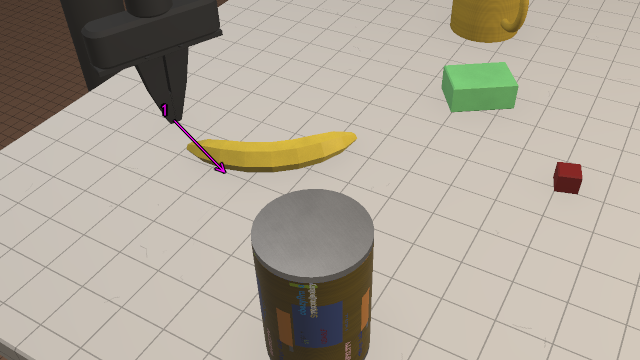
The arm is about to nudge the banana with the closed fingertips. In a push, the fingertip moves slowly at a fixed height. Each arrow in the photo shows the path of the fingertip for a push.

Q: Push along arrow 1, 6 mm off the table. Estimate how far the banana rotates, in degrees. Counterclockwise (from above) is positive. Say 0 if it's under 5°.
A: 28
